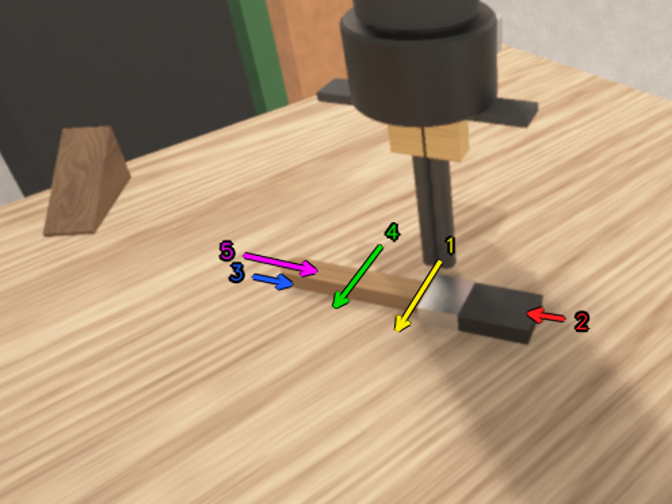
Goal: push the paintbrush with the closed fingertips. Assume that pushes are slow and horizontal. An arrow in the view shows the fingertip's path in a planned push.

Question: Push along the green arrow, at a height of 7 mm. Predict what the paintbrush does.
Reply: It slides, and turns counterclockwise by about 25° (seen from above).
